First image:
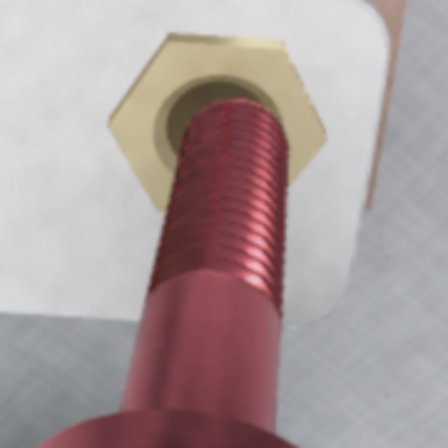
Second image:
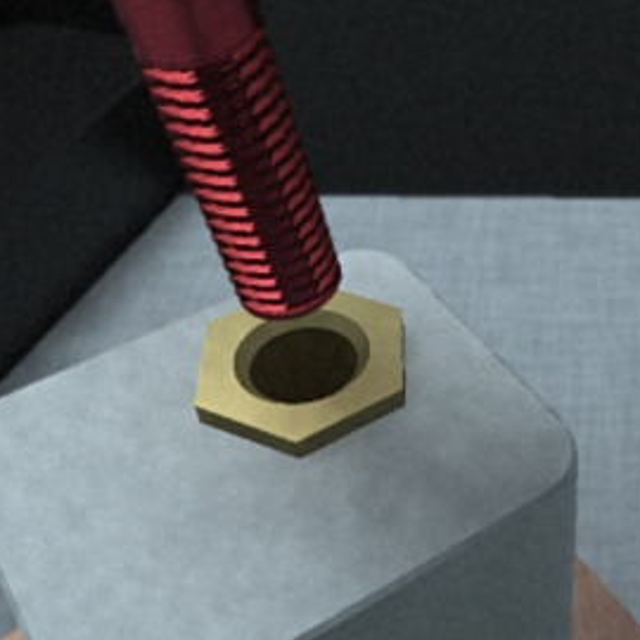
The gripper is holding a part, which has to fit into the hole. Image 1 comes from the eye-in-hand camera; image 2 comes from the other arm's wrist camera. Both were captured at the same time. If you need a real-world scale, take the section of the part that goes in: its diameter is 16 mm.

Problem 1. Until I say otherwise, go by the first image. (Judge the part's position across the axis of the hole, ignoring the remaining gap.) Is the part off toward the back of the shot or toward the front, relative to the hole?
Toward the front
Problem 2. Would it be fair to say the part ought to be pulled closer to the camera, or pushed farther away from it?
pushed
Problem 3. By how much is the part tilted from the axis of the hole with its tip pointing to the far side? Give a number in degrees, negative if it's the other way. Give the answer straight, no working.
0.8
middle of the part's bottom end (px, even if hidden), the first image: (235, 145)
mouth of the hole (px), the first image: (218, 134)
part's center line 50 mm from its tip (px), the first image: (204, 372)
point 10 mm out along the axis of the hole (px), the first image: (220, 166)
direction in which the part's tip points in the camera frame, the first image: [0.10, -0.46, 0.88]
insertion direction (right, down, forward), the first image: [-0.01, -0.47, 0.88]
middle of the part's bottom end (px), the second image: (290, 284)
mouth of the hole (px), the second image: (301, 354)
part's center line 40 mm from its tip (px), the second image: (203, 48)
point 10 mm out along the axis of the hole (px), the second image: (291, 305)
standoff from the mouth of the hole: 10 mm
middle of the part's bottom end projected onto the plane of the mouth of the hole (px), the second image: (301, 335)
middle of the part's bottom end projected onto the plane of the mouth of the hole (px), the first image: (232, 113)
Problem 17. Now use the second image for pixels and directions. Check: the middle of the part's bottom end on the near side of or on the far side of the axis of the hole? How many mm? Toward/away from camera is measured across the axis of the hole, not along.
far side, 4 mm
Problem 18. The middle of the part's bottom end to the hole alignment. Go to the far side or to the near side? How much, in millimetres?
near side, 4 mm
